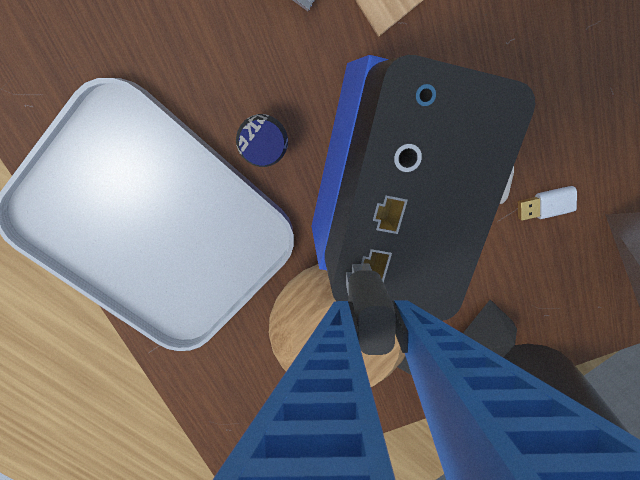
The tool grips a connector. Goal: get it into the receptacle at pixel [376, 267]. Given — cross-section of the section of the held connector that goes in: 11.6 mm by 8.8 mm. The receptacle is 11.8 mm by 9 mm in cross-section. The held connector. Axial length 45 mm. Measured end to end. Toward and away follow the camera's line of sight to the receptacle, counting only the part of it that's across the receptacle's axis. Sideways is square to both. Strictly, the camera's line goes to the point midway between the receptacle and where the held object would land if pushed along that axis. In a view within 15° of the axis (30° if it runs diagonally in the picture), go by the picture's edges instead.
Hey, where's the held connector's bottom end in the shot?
(360, 277)

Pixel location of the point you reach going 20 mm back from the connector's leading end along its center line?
(366, 297)

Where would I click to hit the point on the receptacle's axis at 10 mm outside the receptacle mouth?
(382, 278)

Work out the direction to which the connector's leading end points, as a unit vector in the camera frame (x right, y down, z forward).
[-0.01, -0.24, 0.97]

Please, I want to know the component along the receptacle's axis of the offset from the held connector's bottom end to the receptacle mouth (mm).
1.0

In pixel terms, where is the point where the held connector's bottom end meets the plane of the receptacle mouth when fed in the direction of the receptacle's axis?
(359, 276)

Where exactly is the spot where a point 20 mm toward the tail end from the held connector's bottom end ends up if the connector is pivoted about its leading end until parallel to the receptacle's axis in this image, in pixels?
(370, 303)

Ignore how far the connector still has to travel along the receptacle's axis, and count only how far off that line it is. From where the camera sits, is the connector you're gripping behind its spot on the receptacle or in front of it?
Behind

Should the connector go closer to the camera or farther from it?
Closer

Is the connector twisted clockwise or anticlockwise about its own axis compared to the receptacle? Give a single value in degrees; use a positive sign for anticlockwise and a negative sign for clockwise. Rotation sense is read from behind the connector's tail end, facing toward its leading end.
+13

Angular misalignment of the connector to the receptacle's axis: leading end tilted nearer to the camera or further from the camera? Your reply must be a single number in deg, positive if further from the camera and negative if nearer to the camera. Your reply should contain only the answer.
+8

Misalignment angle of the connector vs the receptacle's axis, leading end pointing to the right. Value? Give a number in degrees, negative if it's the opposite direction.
+1

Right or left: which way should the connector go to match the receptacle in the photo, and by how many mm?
Right, 7.5 mm

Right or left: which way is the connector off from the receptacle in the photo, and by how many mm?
Left, 7.5 mm

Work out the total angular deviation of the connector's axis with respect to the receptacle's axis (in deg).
8
